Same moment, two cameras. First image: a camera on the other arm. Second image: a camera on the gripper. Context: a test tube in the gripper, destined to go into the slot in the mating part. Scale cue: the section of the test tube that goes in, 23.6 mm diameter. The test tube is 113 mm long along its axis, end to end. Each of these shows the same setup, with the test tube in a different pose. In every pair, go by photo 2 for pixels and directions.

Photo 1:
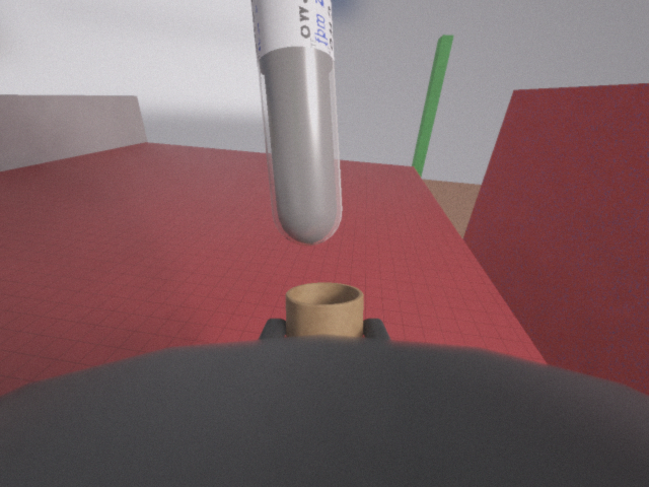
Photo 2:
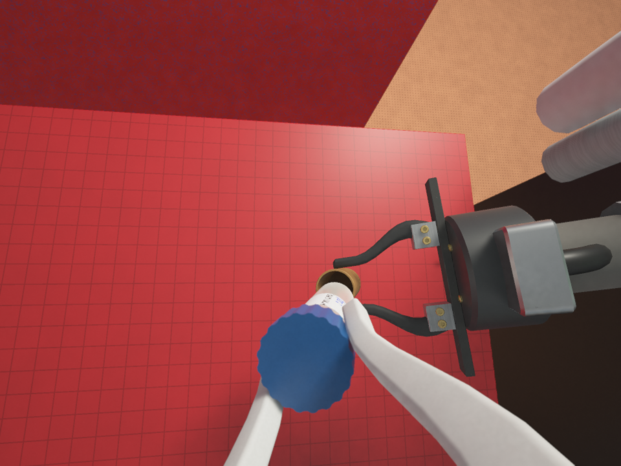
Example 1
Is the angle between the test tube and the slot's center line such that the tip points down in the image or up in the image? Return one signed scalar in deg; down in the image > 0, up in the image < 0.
-3
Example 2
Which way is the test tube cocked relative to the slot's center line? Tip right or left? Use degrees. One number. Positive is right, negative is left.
-3
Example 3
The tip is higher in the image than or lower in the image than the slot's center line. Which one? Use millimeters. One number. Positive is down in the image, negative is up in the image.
4.6
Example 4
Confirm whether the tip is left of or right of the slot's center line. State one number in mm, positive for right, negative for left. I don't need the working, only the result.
3.2
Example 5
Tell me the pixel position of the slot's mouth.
(335, 289)

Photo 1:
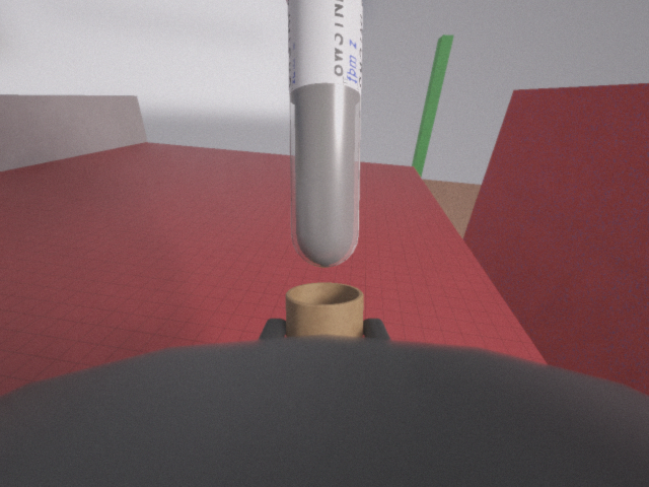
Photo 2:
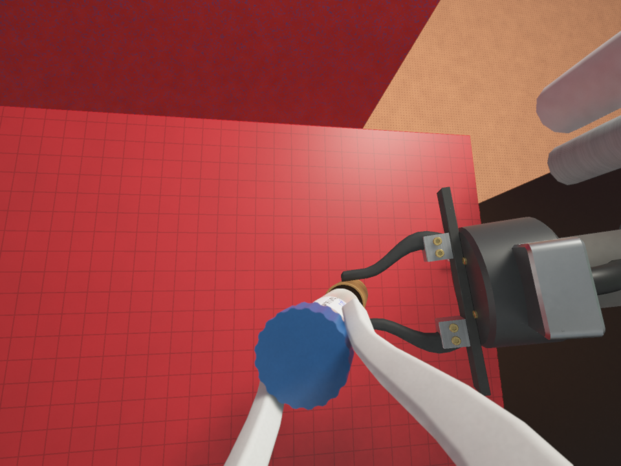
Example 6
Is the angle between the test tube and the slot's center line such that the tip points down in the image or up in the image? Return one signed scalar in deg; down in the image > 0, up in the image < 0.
0
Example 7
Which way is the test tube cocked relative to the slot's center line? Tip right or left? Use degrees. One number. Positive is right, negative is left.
0
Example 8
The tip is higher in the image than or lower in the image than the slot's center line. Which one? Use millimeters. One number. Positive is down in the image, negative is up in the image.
-0.2
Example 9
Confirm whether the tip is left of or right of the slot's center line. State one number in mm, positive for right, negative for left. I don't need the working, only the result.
0.5
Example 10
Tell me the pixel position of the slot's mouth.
(343, 303)

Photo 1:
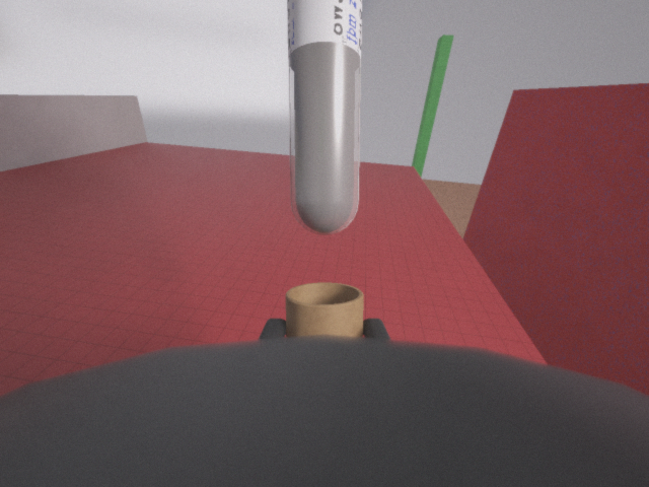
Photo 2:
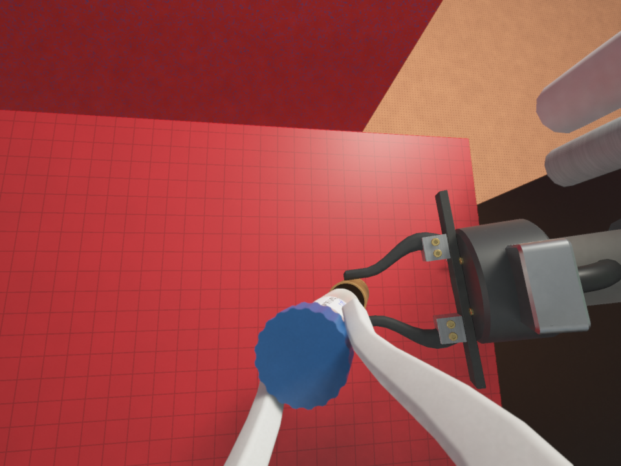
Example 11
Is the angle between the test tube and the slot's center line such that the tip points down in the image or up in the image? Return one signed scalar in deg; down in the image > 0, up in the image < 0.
0
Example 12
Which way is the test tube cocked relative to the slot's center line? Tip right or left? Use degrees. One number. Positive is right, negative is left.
0
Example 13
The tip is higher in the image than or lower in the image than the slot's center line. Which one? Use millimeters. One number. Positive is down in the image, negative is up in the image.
0.0
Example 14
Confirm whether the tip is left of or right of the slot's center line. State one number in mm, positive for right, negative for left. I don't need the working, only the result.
0.0
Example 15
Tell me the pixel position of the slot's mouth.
(346, 301)

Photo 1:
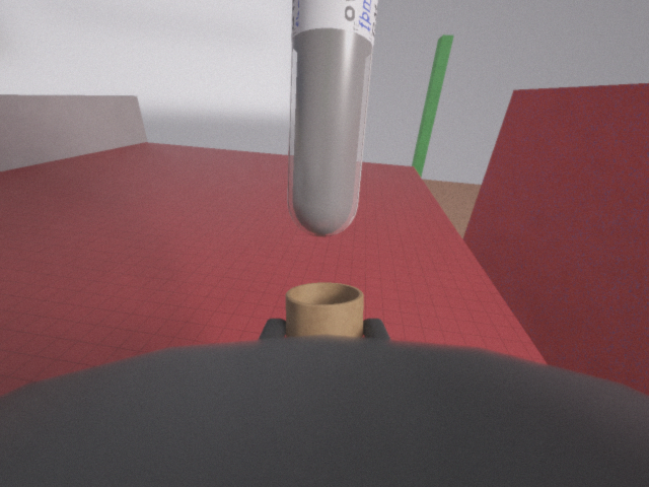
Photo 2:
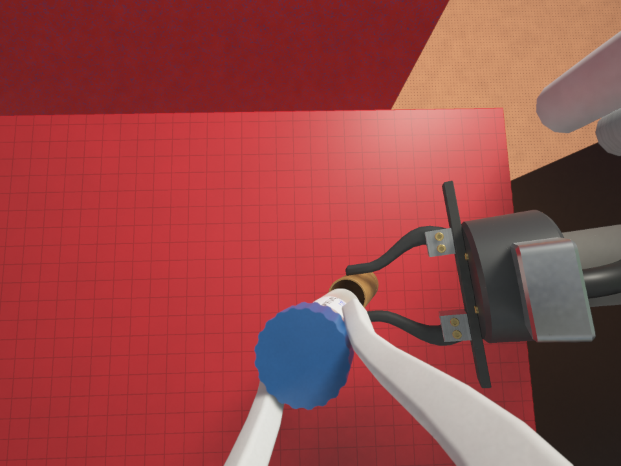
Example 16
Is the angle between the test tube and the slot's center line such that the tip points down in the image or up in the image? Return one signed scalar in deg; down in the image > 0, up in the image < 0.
5
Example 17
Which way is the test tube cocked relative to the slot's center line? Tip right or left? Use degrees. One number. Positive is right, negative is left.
-7
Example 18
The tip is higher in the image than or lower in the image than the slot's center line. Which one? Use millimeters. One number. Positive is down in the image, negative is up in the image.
1.0
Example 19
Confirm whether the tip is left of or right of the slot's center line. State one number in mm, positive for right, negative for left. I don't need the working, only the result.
2.4
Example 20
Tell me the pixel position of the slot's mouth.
(346, 297)
